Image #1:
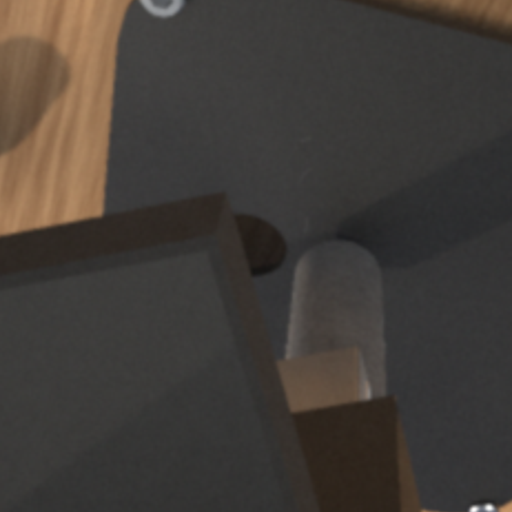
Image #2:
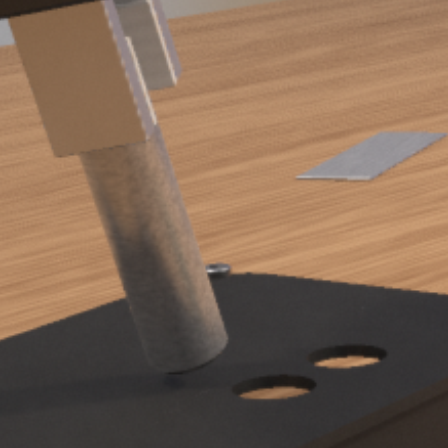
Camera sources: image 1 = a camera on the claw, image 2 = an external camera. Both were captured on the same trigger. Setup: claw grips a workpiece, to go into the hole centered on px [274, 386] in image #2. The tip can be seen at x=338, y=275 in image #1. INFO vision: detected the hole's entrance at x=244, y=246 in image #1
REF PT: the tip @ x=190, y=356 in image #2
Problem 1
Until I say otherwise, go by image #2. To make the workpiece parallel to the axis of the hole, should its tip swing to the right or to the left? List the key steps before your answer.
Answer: Tip at x=190, y=356
30 mm back along its center line: x=138, y=198
If it were straight, that would be at x=178, y=179
The difference has a component of 40.4 px to the left
At about 6.2 px/mm, that's 40.4 / 6.2 = 6.5 mm
Its back end leans asin(6.5 / 30) = 13° that way, so its tip points to the right
So: Left
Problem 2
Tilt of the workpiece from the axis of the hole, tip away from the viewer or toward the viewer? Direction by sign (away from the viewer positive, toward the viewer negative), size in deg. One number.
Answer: 13
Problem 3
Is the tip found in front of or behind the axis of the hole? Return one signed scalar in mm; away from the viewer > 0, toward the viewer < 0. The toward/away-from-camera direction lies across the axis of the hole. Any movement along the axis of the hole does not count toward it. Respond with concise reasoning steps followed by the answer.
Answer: Image #2: tip at x=190, y=356, hole at x=274, y=386
Image #1: tip at x=338, y=275, hole at x=244, y=246
Let g be the gap along the axis, d the offset away from image #2's camera, and s the offset to the right in image #2
s ≈ -13.4 mm
In image #2 it looks 6.0 mm out along the axis: 0.96 g + 0.28 d + 0.01 s = 6.0
In image #1 it looks 15.5 mm across the axis (right is positive): 0.65 d - 0.76 s = 15.5
Solving: g = 4.0 mm, d = 8.2 mm
So: 8.2
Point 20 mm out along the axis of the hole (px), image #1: x=222, y=337
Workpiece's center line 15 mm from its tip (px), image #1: x=336, y=322
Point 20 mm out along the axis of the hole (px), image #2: x=266, y=267
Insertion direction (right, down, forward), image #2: [0.05, 0.99, 0.13]
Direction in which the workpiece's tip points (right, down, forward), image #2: [0.24, 0.90, 0.37]
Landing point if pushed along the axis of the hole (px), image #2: x=191, y=379
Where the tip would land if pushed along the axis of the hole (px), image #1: x=340, y=258
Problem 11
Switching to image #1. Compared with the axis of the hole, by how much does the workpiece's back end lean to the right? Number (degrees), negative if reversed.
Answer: 2
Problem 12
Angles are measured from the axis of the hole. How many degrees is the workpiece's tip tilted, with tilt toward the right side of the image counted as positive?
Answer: -2°
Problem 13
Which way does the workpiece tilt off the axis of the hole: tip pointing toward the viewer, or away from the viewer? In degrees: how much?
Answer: 18 deg away
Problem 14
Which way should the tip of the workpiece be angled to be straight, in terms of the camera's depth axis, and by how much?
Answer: Toward the camera, 18°
